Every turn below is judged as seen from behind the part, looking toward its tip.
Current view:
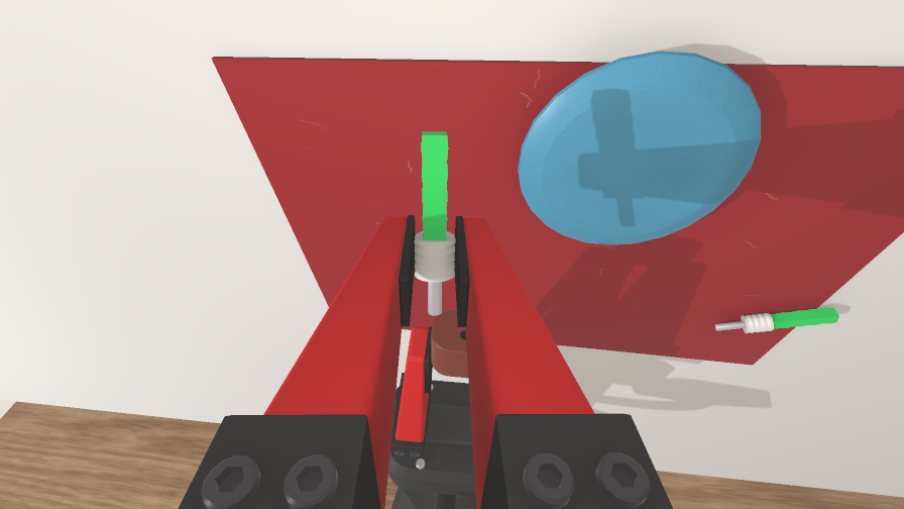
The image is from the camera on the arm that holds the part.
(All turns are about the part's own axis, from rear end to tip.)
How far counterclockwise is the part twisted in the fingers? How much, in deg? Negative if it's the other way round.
1
